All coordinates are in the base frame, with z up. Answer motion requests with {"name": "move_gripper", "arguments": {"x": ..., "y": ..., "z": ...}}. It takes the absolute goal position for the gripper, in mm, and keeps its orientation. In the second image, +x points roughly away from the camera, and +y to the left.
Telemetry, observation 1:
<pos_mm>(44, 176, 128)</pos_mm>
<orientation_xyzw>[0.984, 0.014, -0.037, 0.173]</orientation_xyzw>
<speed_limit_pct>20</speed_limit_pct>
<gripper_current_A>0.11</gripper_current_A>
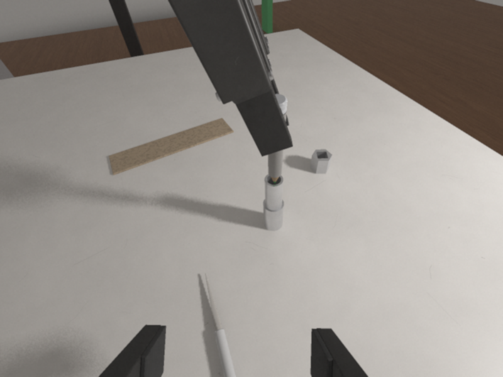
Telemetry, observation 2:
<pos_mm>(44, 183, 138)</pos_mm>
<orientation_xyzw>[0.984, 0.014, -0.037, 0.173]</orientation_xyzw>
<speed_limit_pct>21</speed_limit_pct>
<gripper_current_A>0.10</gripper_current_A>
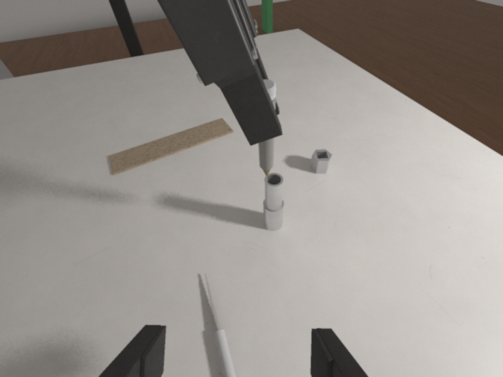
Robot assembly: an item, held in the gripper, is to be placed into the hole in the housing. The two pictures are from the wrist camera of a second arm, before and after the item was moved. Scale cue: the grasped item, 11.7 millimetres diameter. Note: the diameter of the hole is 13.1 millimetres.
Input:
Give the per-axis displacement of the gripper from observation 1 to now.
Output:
(0, 7, 10)
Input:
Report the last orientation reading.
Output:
[0.984, 0.014, -0.037, 0.173]
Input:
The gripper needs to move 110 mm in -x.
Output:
{"name": "move_gripper", "arguments": {"x": -66, "y": 183, "z": 138}}
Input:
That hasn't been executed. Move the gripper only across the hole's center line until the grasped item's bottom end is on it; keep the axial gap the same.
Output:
{"name": "move_gripper", "arguments": {"x": 49, "y": 177, "z": 138}}
